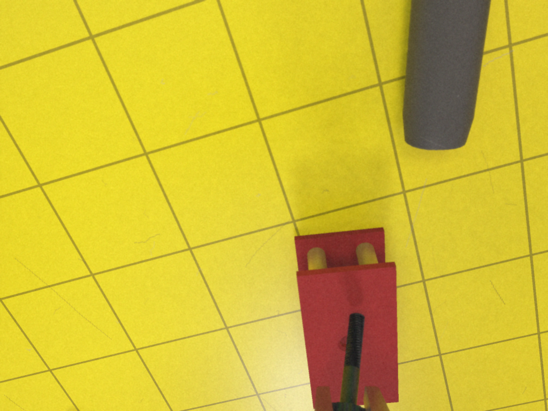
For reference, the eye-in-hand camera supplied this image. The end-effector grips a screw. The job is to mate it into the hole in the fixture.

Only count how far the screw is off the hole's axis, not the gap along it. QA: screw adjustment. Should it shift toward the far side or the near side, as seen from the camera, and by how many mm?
Far side, 11.3 mm
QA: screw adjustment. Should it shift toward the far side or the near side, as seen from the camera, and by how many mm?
Far side, 11.3 mm
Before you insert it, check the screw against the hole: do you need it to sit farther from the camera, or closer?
Farther
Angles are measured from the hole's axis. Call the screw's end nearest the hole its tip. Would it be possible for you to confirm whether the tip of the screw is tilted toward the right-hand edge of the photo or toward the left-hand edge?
It is tilted toward the right-hand edge.
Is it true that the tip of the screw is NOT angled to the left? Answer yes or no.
yes
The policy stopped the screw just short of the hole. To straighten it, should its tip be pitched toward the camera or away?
Its tip should be pitched away from the camera.
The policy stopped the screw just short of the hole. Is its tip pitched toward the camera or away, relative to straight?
Its tip is pitched toward the camera.
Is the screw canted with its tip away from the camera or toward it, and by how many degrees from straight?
Tip toward the camera, 21°
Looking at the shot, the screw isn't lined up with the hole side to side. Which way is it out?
Right
